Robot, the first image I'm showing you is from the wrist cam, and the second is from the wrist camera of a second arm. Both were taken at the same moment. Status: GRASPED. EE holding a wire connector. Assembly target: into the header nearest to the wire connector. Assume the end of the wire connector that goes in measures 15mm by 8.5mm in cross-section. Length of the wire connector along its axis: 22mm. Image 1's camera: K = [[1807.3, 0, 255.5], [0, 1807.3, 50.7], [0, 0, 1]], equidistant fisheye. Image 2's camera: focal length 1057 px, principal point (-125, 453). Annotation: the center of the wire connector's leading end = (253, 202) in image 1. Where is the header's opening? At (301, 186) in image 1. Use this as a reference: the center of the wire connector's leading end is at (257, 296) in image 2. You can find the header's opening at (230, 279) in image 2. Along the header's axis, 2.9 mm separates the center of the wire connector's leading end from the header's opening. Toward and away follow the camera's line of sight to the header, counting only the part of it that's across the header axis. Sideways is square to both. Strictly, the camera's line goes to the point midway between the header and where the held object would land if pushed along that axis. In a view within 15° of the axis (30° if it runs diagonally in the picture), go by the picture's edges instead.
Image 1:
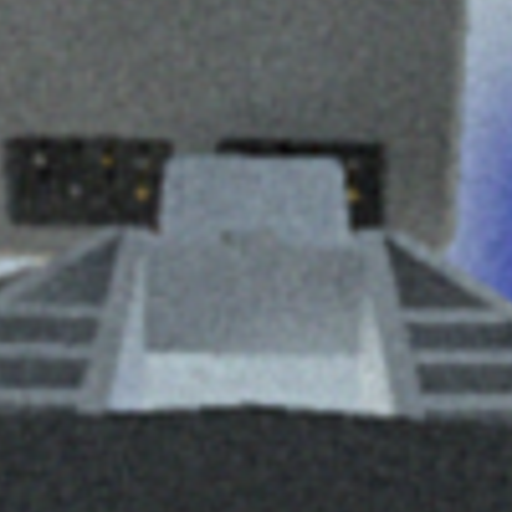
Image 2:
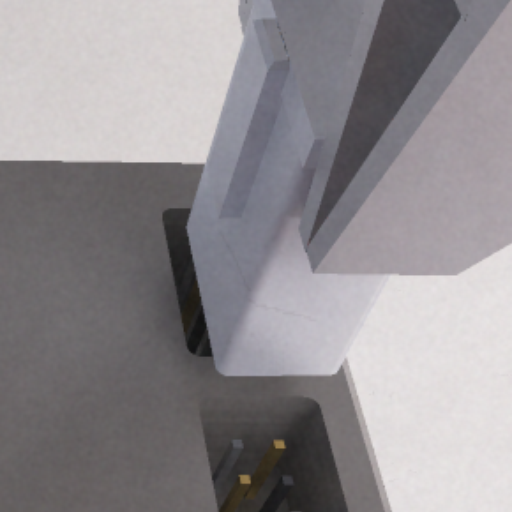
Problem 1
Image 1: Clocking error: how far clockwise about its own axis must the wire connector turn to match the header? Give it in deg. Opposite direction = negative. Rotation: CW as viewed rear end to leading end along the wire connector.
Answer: 0
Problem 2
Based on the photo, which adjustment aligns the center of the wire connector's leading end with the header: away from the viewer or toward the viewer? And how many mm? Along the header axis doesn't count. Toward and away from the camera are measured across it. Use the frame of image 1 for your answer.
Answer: 0 mm
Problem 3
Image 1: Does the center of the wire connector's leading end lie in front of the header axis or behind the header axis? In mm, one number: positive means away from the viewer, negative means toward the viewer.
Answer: 0
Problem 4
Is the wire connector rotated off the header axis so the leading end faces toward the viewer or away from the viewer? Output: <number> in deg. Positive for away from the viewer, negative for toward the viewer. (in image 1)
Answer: 2
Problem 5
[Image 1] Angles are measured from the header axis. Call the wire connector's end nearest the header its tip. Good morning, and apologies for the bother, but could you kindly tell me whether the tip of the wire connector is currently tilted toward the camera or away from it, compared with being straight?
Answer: Away
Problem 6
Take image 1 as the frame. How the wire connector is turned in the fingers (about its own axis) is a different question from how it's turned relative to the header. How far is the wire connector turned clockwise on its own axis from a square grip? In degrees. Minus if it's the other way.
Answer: 0
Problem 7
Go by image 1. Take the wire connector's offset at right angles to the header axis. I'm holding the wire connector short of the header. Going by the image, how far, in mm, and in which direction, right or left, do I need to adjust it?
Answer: 4 mm, right
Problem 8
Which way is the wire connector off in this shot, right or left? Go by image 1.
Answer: It's off to the left.
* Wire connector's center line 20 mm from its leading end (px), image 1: (252, 292)
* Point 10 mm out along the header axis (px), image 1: (303, 231)
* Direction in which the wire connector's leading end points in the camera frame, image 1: [0.00, -0.26, 0.96]
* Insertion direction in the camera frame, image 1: [0.00, -0.30, 0.95]
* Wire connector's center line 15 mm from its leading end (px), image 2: (324, 133)
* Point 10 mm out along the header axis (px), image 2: (272, 182)
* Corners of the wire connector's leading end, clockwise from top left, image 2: (184, 223), (295, 221), (339, 377), (216, 378)
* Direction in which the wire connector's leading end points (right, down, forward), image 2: [0.03, 0.54, 0.84]
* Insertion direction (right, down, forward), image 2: [-0.01, 0.54, 0.84]
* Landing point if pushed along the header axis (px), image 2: (245, 321)
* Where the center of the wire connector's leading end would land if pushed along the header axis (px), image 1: (253, 190)
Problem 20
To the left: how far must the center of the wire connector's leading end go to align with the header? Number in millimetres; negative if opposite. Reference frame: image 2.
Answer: 2
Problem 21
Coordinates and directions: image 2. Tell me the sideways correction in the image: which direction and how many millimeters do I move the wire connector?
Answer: Left, 2 mm
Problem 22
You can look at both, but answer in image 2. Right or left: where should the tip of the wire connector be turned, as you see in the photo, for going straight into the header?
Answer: left
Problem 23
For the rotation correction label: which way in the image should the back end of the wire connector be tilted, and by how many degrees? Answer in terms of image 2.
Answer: Right, 2°
